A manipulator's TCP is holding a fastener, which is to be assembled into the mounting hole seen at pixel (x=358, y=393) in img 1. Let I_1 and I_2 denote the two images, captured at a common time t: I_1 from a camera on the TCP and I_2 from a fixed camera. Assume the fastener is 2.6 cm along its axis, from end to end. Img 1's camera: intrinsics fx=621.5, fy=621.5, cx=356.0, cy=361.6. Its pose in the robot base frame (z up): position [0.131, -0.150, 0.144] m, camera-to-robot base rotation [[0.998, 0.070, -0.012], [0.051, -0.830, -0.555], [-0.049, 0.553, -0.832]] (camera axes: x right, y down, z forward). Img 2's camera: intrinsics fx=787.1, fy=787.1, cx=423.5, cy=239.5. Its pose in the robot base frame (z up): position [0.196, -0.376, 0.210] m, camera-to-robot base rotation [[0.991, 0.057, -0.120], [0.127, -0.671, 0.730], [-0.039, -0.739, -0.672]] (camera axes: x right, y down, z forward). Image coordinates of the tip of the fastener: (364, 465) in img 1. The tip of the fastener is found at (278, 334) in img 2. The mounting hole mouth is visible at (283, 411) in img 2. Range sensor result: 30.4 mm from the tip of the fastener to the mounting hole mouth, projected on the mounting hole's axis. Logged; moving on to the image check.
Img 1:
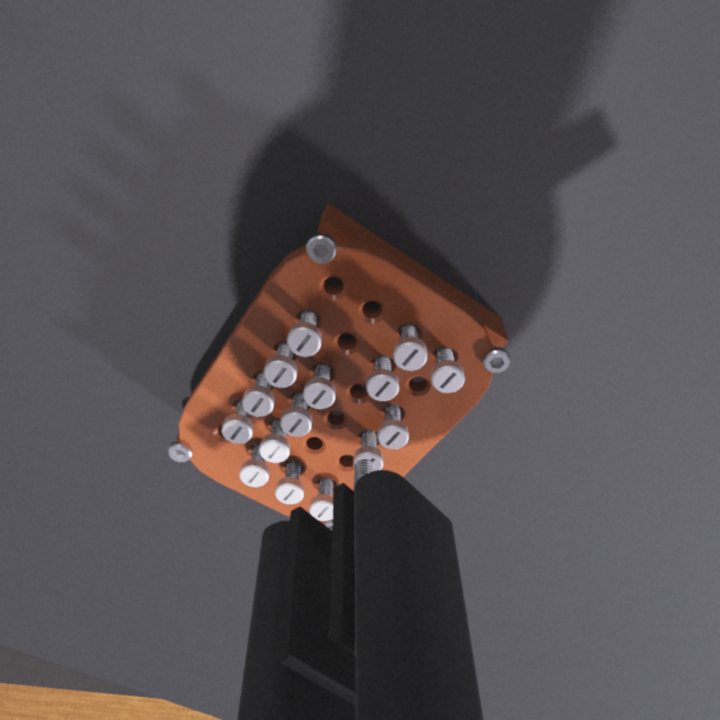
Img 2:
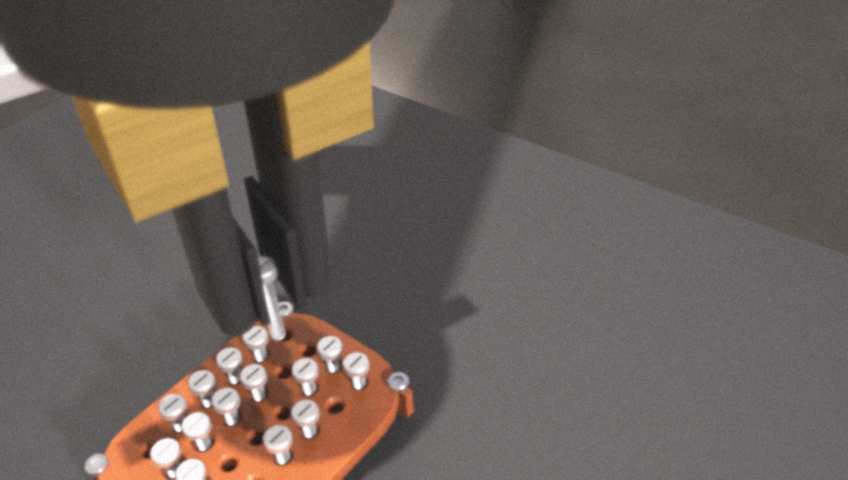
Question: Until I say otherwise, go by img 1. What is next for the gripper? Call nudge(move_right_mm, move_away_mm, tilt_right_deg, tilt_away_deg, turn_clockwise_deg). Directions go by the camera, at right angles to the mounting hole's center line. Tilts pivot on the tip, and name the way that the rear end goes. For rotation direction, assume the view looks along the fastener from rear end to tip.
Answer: nudge(-2.4, 4.0, 0, 0, 0)
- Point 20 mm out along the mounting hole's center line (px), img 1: (354, 445)
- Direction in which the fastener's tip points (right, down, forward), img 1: [0.05, -0.55, 0.83]
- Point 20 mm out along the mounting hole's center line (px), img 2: (272, 369)
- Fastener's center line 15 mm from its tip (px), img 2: (268, 297)
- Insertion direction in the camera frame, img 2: [0.04, 0.74, 0.67]
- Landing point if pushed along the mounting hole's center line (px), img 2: (294, 401)
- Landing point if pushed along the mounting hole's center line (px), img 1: (368, 381)
